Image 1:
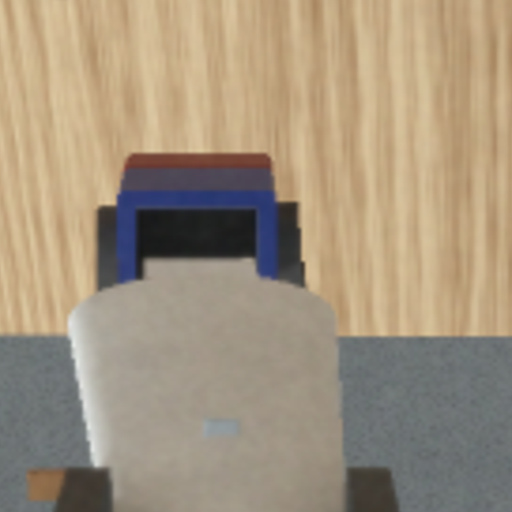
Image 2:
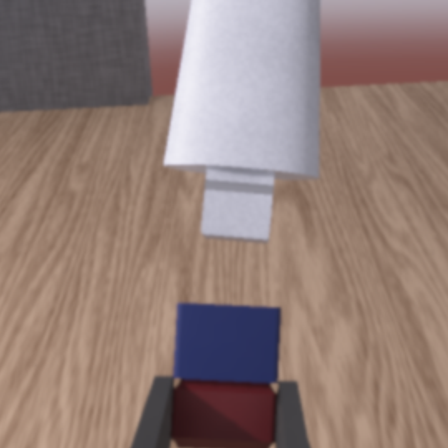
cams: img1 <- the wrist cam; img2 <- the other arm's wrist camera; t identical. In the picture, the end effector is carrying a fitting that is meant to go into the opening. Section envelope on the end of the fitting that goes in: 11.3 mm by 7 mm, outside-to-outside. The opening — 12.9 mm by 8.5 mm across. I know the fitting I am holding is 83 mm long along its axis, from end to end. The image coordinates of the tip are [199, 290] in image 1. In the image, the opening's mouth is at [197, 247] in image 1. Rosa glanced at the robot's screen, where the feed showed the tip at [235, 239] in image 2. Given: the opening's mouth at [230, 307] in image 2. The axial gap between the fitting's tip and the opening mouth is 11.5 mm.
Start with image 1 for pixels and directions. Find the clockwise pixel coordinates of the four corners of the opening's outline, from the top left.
[137, 209], [256, 209], [256, 285], [138, 285]

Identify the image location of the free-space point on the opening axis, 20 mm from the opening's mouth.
[195, 291]

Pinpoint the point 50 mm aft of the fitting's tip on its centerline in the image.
[217, 451]

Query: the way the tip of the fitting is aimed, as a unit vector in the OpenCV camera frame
[-0.06, -0.24, 0.97]

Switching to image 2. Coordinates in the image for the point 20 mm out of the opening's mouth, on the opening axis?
[236, 191]

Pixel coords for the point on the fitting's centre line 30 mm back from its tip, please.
[250, 65]

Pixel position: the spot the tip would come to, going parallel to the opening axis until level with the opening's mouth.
[231, 306]

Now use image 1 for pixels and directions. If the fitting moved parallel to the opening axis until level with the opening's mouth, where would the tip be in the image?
[200, 264]

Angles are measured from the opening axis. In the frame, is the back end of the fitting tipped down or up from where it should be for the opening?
down

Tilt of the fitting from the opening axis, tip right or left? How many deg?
left, 2 degrees

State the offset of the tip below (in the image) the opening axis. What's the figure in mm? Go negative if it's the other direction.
1.9

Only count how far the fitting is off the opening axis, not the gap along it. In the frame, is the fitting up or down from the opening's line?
It's down from the line in the frame.

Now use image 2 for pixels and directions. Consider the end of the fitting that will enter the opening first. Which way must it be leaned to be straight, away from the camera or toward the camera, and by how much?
Toward the camera, 2°

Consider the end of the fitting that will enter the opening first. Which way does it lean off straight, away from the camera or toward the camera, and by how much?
Away from the camera, 2°
